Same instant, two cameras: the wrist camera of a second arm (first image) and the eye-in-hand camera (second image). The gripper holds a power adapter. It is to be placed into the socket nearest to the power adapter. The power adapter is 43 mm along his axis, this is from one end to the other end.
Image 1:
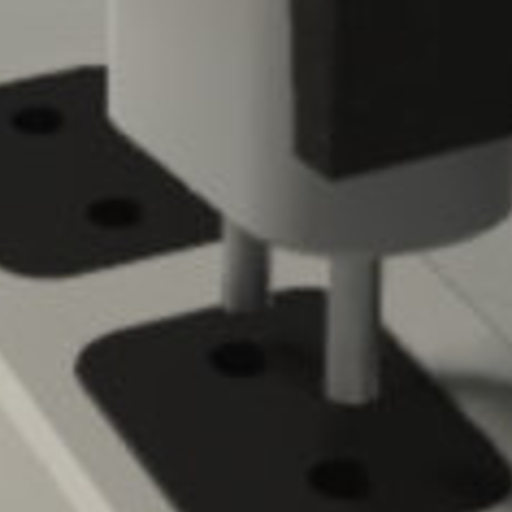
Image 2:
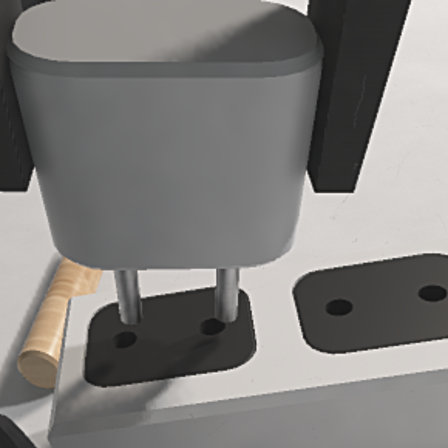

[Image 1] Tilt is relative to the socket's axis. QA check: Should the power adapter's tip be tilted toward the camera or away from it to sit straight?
The tip should be tilted 8.8° away from the camera.
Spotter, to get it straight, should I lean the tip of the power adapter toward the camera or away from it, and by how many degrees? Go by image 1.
Away from the camera, 8.8°
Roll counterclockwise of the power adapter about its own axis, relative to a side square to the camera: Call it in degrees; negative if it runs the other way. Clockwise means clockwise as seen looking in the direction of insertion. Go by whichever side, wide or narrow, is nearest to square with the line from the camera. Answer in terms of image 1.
28.7
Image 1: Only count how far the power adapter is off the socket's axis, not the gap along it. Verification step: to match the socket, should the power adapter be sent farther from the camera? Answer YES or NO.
NO
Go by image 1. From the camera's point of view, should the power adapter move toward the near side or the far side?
Toward the near side.
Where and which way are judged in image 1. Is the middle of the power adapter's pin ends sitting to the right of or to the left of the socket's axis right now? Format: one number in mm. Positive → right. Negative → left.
0.2
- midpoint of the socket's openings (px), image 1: x=289, y=417
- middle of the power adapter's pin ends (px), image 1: x=296, y=351
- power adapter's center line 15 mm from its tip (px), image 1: x=303, y=188
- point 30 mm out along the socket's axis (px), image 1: x=308, y=109
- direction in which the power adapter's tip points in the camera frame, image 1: [0.02, 0.87, 0.50]
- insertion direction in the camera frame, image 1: [0.02, 0.78, 0.62]
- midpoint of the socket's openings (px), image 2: x=167, y=333
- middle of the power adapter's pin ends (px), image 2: x=179, y=318
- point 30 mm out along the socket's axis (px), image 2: x=130, y=171
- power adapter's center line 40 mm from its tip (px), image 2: x=167, y=60
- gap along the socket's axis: 4.2 mm
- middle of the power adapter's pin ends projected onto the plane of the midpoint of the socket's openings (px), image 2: x=182, y=337
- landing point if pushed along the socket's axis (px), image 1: x=294, y=391
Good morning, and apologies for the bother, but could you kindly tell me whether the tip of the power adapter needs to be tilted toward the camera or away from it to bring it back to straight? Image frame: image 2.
Toward
